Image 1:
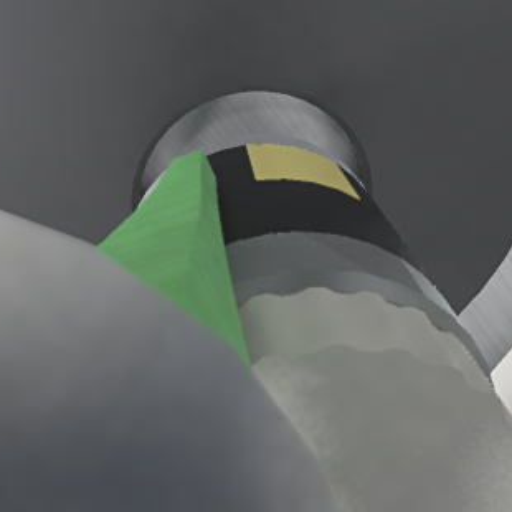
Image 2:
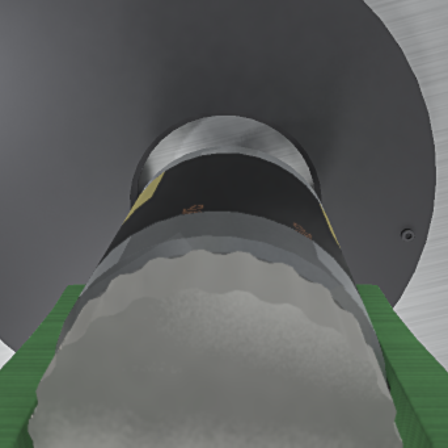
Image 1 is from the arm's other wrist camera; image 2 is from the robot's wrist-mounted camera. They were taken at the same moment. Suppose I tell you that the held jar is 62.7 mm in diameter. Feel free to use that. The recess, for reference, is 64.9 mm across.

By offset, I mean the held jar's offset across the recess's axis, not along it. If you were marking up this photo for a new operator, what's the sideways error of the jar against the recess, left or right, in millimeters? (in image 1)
Left, 3 mm
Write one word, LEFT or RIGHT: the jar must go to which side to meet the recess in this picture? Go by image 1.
RIGHT
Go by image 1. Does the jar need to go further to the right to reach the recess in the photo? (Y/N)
Y
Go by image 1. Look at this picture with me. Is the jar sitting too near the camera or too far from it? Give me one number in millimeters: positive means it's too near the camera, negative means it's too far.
-2 mm
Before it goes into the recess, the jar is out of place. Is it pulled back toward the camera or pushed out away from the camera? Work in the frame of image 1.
Pushed out
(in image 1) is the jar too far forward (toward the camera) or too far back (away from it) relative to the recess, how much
too far back, 2 mm
